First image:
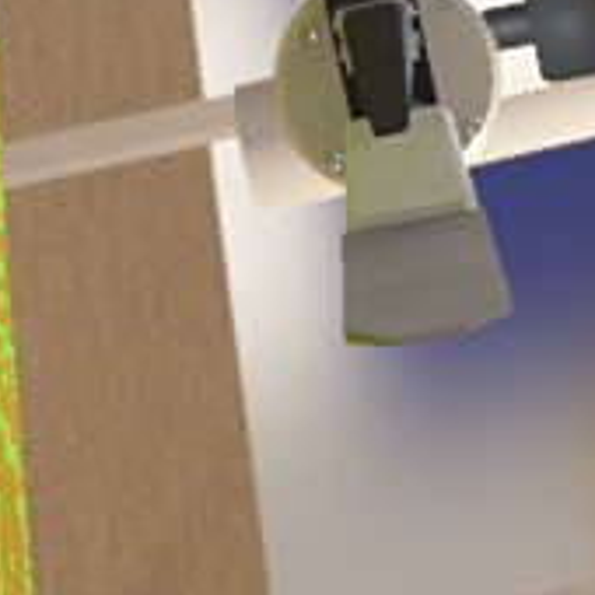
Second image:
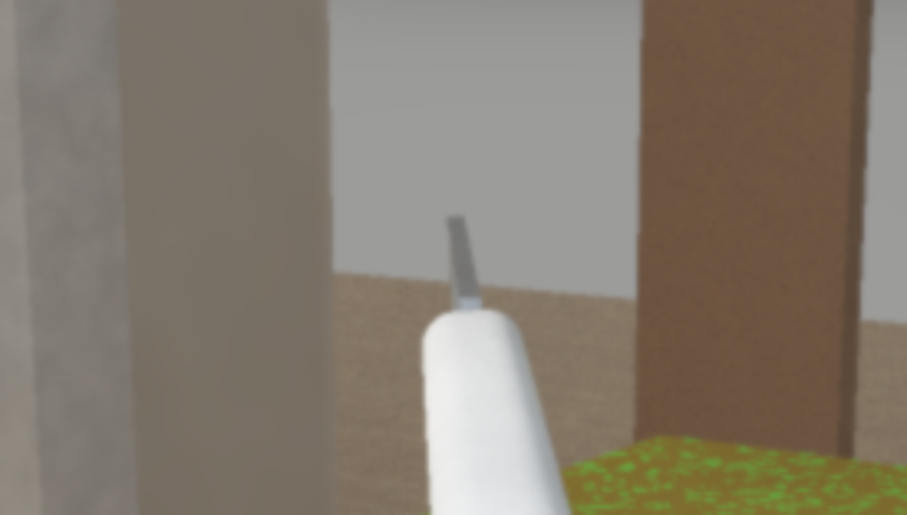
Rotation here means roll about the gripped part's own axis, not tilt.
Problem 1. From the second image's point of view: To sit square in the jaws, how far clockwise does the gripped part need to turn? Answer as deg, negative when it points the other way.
3
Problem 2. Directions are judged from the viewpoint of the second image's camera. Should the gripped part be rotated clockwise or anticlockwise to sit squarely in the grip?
clockwise
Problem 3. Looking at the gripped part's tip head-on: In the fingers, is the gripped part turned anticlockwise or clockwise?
clockwise
